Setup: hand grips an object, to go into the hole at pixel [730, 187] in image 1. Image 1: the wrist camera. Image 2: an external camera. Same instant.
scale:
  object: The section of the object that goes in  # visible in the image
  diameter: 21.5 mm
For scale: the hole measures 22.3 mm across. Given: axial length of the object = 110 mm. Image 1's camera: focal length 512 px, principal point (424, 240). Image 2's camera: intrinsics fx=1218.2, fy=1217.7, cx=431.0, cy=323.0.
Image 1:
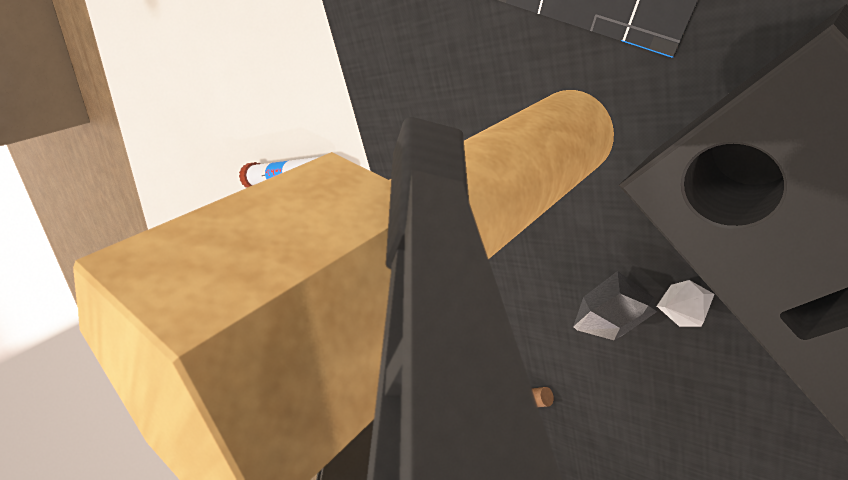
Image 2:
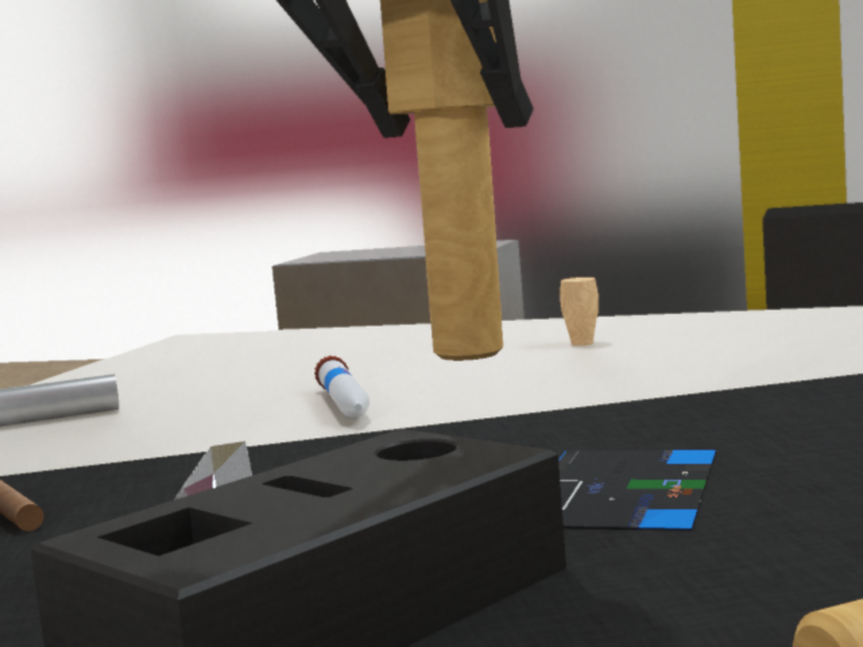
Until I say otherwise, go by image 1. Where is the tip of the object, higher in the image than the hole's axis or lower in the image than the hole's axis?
Higher
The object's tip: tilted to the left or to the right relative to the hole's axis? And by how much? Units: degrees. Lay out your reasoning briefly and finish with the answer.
Tip at (574, 131)
50 mm back along its center line: (461, 206)
If it were straight, that would be at (460, 208)
The difference has a component of 1.0 px to the right
At about 4.65 px/mm, that's 1.0 / 4.65 = 0.2 mm
Its back end leans asin(0.2 / 50) = 0° that way
So: 0 degrees
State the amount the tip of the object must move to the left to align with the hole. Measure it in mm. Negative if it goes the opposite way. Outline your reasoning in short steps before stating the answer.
Tip at (574, 131), hole at (730, 187)
Gap along the axis ≈ 19.3 mm
Pushed straight in, it lands at (604, 110)
Its miss has a component of 142.0 px to the left
Scale that way ≈ 3.97 px/mm
Offset = 142.0 / 3.97 = 35.8 mm
So: -35.8
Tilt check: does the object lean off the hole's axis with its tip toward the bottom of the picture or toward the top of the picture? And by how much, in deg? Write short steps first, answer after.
Tip at (574, 131)
50 mm back along its center line: (461, 206)
If it were straight, that would be at (460, 208)
The difference has a component of 2.2 px toward the top of the picture
At about 4.61 px/mm, that's 2.2 / 4.61 = 0.5 mm
Its back end leans asin(0.5 / 50) = 1° that way, so its tip points toward the bottom of the picture
So: Down, 1 degree
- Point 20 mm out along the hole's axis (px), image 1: (710, 218)
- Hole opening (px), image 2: (416, 449)
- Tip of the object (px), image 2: (468, 355)
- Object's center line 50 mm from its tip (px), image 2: (456, 189)
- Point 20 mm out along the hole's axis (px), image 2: (409, 378)
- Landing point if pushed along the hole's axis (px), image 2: (473, 417)
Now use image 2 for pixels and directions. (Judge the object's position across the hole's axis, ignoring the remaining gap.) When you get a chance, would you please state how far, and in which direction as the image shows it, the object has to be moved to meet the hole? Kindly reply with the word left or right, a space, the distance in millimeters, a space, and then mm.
left 17.4 mm
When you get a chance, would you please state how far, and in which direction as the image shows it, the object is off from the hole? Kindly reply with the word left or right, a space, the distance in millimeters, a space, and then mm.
right 17.4 mm
